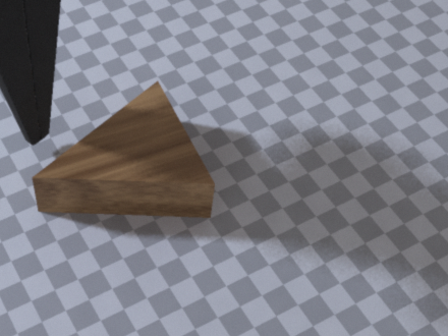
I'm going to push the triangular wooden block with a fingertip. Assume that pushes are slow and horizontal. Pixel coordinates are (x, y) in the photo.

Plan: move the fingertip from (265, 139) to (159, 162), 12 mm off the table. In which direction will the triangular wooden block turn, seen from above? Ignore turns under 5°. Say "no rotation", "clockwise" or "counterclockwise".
no rotation
